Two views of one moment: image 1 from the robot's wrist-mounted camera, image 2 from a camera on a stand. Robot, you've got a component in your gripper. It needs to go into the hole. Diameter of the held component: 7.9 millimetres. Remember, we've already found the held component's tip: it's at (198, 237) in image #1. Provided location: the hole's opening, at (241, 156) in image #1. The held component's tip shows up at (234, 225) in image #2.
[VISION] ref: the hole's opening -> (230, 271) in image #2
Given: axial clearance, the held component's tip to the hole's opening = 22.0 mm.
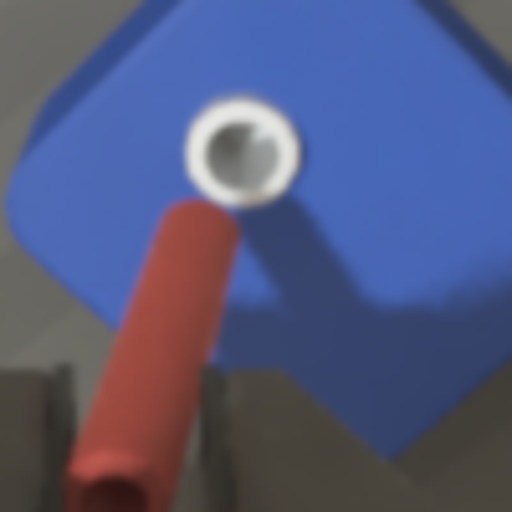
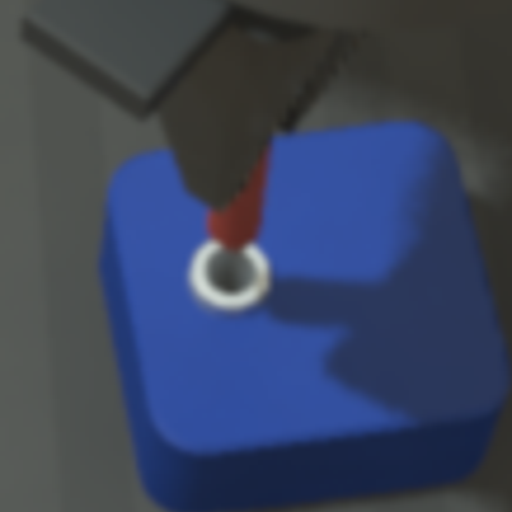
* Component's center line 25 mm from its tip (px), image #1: (165, 344)
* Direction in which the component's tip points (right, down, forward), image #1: [0.14, -0.45, 0.88]
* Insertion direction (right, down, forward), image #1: [0.07, -0.45, 0.89]
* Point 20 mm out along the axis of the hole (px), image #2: (242, 211)
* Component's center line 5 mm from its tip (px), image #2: (235, 212)
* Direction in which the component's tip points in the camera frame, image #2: [0.04, 0.53, 0.85]
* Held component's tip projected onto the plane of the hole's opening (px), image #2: (221, 291)
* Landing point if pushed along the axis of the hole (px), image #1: (207, 163)

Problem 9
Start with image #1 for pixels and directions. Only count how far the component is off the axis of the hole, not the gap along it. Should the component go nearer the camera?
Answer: Yes

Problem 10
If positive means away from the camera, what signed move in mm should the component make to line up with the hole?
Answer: -1.1 mm

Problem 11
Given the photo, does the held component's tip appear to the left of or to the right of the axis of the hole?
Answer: Left

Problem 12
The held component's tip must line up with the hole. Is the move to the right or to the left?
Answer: Right

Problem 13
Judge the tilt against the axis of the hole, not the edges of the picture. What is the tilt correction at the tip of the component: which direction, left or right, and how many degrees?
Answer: Left, 4°
